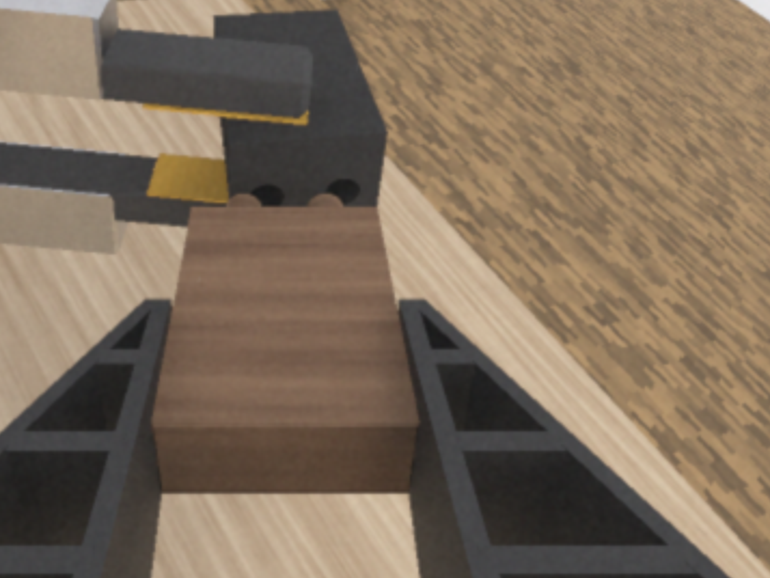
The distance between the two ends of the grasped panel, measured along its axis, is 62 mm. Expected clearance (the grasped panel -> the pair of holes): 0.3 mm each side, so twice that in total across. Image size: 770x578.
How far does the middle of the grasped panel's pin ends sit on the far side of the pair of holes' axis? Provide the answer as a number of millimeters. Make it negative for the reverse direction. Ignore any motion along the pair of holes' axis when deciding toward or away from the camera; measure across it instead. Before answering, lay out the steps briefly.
Leading end at x=284, y=207, pair of holes at x=304, y=195
Gap along the axis ≈ 6.8 mm
Pushed straight in, it lands at x=280, y=186
Its miss has a component of 14.1 px nearer to the camera
Scale that way ≈ 3.23 px/mm
Offset = 14.1 / 3.23 = 4.4 mm
=> -4.4
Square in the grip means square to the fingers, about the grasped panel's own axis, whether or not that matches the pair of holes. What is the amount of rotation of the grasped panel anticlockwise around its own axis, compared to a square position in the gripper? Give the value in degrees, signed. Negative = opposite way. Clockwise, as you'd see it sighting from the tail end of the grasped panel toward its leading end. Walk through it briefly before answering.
Across its leading end, its midline runs from x=226, y=207 to x=342, y=207
Square in the fingers, that would run from x=226, y=207 to x=342, y=207
So it's rolled about 0°
=> 0
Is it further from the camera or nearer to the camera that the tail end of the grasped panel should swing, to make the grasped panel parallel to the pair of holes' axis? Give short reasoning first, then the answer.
If it were straight, the grasped panel would be seen about 45° from end-on
It's seen about 36° from end-on
Its tail end leans 45 - 36 = 9° nearer to the camera, so its leading end points further from the camera
=> Further
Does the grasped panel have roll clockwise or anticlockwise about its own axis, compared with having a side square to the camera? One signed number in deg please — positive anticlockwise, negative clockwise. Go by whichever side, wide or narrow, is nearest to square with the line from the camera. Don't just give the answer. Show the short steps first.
Across its leading end, its midline runs from x=226, y=207 to x=342, y=207
Square to the camera, that would run from x=226, y=207 to x=342, y=206
So it's rolled about 0°
=> 0
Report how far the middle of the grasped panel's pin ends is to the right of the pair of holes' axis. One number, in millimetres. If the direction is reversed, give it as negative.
-4.9
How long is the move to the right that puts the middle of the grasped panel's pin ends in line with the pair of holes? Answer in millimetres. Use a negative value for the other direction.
4.9
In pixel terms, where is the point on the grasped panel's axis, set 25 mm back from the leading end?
x=284, y=285
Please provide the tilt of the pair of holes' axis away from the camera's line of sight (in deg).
44
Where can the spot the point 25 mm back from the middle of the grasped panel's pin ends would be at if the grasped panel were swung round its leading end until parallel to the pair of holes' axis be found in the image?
x=302, y=298
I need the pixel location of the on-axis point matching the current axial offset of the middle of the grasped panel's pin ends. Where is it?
x=309, y=216
